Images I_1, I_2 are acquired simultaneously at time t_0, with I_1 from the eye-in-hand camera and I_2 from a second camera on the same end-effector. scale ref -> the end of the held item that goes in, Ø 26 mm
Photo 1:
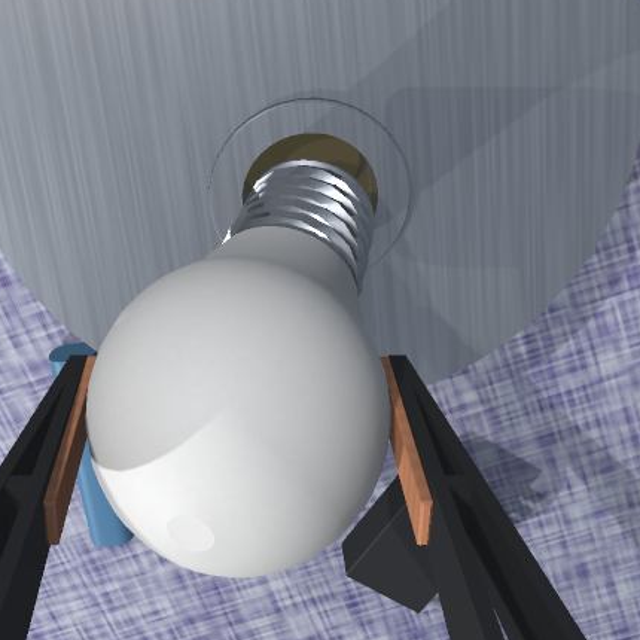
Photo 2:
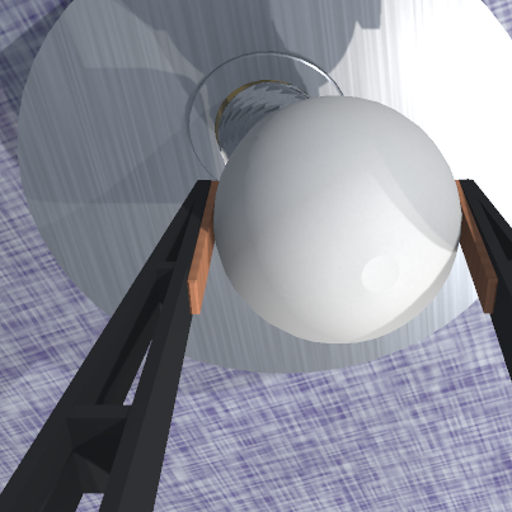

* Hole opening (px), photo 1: x=310, y=197
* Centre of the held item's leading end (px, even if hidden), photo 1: x=311, y=213
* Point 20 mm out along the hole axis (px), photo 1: x=319, y=239
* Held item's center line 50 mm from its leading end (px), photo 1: x=244, y=390
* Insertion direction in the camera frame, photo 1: [0.00, -0.29, 0.96]
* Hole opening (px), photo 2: x=269, y=130
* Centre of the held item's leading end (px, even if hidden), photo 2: x=268, y=131
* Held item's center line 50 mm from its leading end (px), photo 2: x=330, y=210
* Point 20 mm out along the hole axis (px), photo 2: x=265, y=170
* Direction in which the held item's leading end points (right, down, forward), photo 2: [-0.26, -0.30, 0.91]
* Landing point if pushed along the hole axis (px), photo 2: x=269, y=124
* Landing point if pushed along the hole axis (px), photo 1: x=309, y=206
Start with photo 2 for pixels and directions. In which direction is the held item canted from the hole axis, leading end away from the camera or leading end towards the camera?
Away
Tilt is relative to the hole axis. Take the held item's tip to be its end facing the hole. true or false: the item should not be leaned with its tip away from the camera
true
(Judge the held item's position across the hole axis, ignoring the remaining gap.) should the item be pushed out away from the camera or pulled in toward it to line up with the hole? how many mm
pushed out away from the camera, 1.7 mm
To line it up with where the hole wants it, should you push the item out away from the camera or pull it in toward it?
Push out
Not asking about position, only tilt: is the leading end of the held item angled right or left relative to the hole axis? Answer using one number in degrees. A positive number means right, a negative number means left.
-14.4
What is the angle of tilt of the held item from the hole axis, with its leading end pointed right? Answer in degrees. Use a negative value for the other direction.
-14.4
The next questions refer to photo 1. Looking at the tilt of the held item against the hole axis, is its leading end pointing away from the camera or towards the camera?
Towards
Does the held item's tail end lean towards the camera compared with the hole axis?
No
